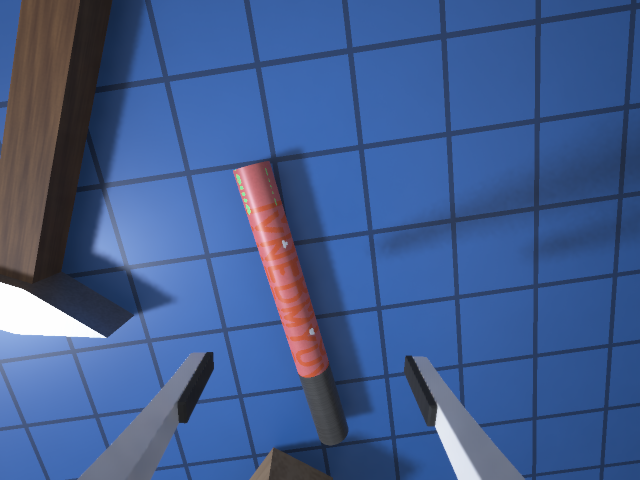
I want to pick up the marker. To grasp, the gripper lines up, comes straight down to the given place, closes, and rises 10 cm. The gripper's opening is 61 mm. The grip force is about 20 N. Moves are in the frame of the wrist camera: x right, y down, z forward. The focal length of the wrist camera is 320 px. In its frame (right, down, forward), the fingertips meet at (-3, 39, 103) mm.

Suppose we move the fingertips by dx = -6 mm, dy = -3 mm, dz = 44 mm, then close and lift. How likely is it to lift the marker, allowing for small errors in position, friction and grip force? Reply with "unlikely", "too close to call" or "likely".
unlikely

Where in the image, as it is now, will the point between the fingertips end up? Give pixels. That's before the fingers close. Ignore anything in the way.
(299, 319)

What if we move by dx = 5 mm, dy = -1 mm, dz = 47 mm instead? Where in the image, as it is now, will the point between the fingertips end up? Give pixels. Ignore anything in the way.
(323, 320)

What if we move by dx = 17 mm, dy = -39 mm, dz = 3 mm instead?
(363, 238)
